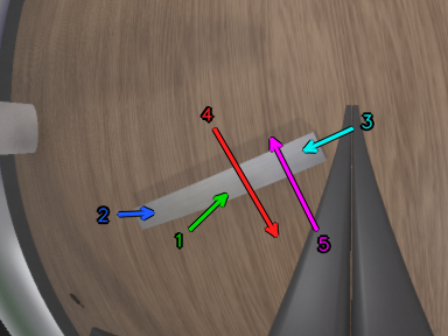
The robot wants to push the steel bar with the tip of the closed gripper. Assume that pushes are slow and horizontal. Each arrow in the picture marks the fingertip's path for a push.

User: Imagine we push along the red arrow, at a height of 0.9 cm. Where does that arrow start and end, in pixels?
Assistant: From [214, 129] to [275, 234]

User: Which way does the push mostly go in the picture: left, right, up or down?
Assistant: down

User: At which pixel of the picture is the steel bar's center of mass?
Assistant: [211, 190]

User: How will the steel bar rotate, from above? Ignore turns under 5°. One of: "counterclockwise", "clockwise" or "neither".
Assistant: clockwise
